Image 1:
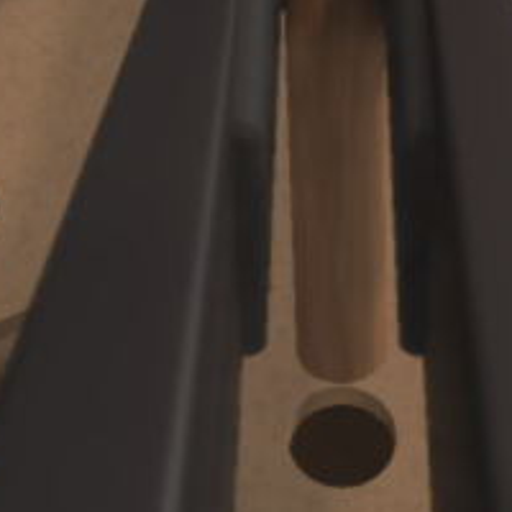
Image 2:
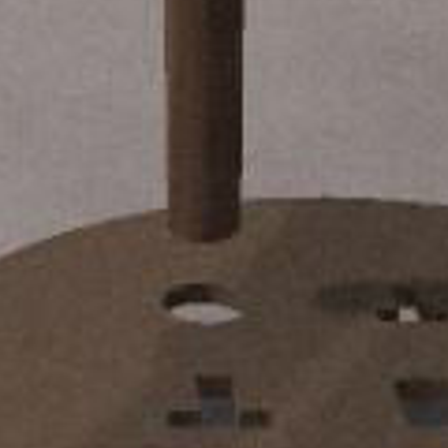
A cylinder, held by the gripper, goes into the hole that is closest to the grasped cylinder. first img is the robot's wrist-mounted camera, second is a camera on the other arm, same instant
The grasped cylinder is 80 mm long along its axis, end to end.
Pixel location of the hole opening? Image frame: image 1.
(342, 435)
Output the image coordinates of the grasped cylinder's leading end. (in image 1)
(341, 346)
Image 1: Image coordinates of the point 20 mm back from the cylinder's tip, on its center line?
(337, 162)
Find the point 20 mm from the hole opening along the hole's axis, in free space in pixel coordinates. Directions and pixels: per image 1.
(342, 284)
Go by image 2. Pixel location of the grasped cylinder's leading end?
(204, 224)
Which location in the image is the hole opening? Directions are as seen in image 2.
(205, 302)
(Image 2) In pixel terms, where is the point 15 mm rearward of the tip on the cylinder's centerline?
(204, 101)
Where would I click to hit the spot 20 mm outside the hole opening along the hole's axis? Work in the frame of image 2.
(213, 137)
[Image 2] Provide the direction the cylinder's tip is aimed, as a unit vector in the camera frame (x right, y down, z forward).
[-0.01, 0.81, 0.59]
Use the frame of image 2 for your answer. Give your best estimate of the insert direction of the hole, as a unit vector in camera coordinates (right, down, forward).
[-0.05, 0.88, 0.48]
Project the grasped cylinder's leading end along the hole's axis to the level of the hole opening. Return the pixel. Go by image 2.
(200, 307)
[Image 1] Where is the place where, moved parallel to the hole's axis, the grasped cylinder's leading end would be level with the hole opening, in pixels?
(341, 421)
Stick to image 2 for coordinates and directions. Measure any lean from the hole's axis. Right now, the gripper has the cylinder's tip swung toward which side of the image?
Right
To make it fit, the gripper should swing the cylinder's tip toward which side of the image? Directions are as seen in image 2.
Left
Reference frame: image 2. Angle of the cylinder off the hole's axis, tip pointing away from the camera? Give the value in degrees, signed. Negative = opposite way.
7
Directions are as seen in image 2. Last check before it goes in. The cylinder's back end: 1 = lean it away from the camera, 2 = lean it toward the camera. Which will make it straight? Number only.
1
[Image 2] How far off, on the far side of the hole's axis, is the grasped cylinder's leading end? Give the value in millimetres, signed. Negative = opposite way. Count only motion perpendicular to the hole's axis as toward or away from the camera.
-1
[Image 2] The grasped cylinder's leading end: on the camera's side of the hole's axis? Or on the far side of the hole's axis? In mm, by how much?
1 mm to the camera's side
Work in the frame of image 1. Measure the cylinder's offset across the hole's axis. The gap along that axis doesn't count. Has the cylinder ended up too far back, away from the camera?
Yes
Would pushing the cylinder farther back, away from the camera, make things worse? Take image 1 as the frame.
Yes
